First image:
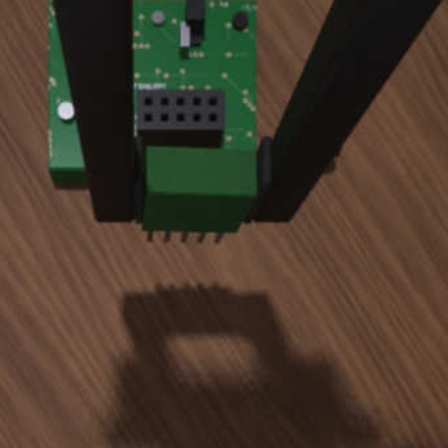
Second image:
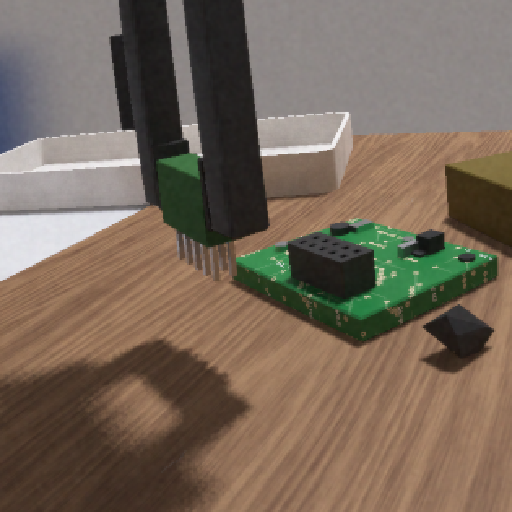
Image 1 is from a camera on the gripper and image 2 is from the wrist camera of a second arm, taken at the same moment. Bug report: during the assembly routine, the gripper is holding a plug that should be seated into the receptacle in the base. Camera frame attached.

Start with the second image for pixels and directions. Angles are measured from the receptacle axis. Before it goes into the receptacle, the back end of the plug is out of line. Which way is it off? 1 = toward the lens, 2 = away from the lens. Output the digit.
1

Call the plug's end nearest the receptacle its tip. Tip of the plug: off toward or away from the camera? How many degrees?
Away, 2°

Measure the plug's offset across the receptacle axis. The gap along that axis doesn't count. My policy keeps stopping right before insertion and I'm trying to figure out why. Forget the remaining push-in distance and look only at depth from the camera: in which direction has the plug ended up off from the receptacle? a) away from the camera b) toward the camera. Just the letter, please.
b

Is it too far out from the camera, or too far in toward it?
Too far in toward the camera, 21 mm.

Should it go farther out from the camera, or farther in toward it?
Farther out from the camera, 21 mm.

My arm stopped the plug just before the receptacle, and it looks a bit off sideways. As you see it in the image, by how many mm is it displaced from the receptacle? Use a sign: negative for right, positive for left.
+35 mm

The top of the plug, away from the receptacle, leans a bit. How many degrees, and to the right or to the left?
2° to the right
